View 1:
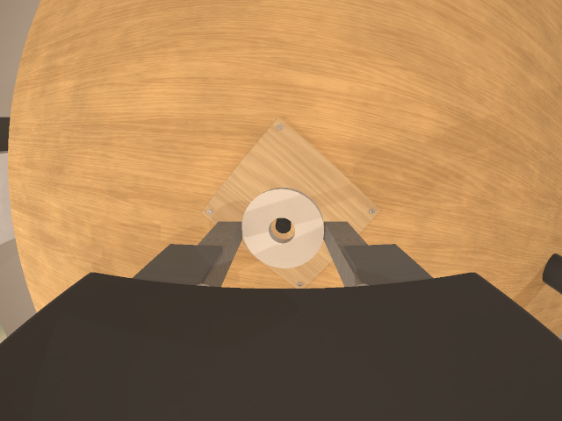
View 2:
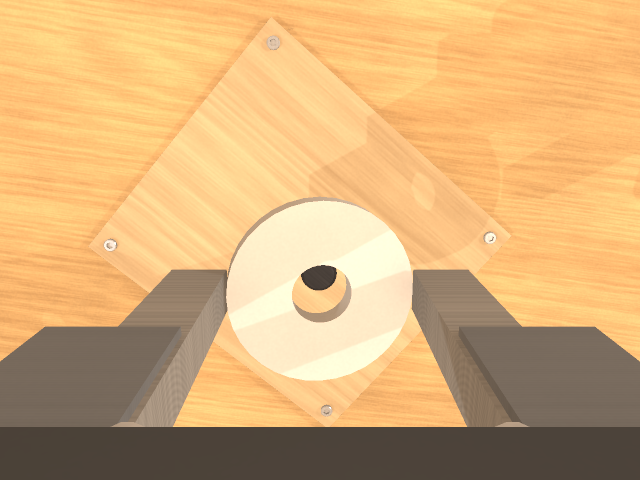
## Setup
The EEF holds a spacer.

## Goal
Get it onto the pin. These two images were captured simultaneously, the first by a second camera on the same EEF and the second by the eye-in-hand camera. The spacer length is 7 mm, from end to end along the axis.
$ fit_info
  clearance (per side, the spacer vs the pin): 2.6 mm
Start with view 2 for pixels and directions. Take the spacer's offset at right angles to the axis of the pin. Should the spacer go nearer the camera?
Yes
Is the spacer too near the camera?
No
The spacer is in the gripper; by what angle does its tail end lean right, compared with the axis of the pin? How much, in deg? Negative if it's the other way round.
7.0
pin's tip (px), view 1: (283, 226)
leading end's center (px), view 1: (283, 227)
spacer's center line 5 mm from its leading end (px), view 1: (282, 229)
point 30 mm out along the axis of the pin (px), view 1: (281, 244)
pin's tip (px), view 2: (318, 274)
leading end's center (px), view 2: (317, 285)
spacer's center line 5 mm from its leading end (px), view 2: (320, 292)
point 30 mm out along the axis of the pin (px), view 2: (323, 314)
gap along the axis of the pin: 6.0 mm
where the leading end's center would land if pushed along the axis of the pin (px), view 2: (317, 279)
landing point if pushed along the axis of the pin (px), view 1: (283, 224)
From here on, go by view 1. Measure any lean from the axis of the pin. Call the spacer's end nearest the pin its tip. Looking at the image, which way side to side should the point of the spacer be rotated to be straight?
Left
